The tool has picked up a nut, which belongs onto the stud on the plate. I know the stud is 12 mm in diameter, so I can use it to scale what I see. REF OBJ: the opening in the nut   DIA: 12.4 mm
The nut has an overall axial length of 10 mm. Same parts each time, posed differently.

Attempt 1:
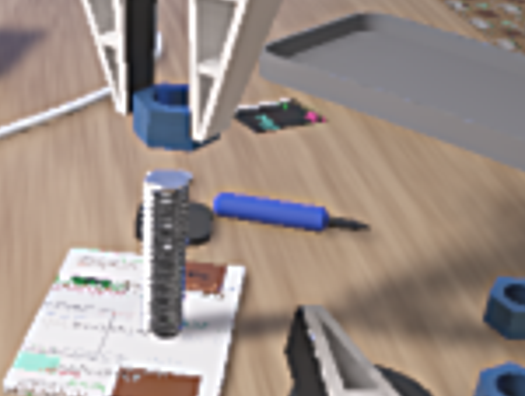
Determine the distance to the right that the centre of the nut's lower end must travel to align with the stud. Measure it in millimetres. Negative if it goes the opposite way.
-2

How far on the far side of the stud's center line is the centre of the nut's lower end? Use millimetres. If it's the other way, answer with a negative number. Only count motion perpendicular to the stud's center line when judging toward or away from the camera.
-1

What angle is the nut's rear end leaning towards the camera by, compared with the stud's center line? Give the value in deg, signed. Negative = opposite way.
0
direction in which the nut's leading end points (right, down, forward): [0.03, 0.83, 0.56]

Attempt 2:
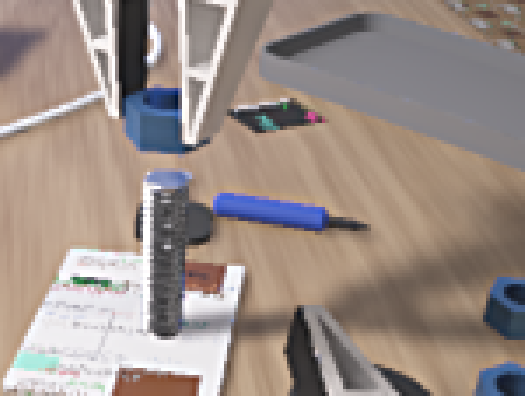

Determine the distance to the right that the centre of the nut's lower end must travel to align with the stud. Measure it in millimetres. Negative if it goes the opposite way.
0

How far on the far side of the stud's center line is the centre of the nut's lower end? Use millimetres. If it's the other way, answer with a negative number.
0

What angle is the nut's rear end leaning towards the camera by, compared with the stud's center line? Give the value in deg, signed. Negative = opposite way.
0
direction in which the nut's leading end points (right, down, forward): [0.03, 0.83, 0.56]

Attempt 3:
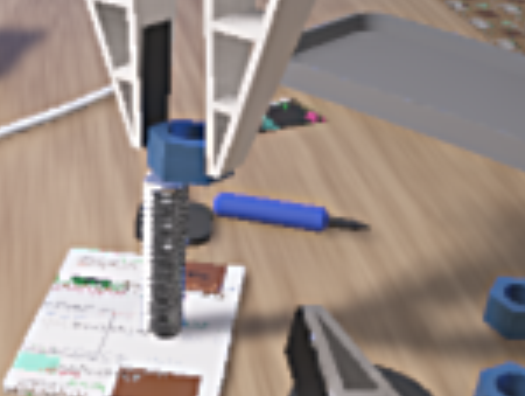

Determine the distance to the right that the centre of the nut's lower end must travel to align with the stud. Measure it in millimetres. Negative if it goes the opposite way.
-6

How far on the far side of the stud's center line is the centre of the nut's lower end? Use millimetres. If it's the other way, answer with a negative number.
-6

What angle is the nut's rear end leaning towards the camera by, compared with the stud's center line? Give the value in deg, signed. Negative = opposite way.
-4
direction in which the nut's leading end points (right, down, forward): [-0.01, 0.87, 0.50]

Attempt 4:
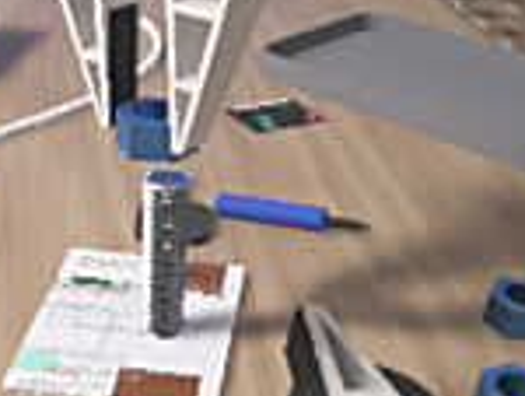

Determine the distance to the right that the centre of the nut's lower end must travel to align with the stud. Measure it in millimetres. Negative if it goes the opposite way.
3

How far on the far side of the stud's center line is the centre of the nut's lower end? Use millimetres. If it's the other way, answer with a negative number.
5

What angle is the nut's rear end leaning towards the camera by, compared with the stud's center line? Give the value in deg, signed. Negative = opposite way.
0
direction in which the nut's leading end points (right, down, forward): [0.03, 0.83, 0.55]

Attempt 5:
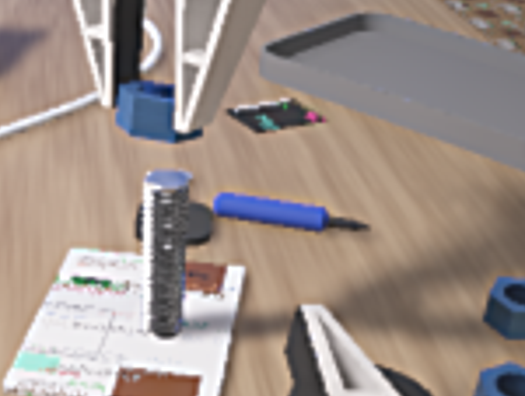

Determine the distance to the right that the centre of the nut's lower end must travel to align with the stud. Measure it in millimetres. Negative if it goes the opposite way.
2

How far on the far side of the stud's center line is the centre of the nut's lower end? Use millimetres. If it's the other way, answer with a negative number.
-1

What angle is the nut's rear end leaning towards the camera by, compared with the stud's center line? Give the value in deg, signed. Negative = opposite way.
-8
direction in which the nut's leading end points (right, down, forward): [-0.09, 0.89, 0.45]

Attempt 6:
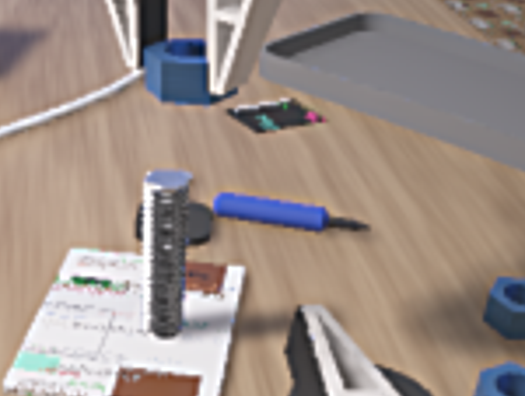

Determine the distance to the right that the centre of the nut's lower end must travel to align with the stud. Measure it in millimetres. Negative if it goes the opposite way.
-5

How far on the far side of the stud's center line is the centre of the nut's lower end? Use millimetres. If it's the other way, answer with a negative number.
-10

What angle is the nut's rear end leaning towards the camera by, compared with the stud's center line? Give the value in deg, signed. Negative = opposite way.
-2
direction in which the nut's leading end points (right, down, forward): [0.04, 0.85, 0.53]

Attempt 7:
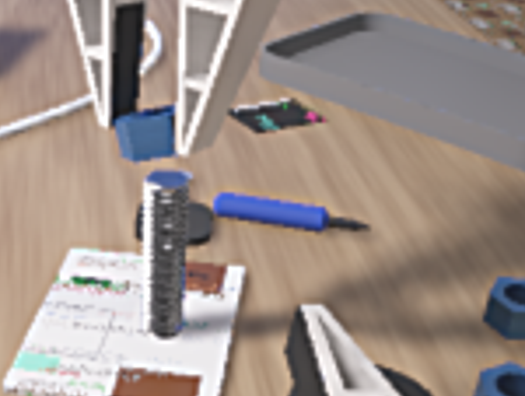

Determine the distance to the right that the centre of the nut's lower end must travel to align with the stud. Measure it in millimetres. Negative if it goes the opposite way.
1

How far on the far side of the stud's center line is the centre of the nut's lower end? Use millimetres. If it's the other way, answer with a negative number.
-1

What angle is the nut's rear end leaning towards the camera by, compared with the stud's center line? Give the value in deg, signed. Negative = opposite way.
-15
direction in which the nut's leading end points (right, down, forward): [0.23, 0.93, 0.30]
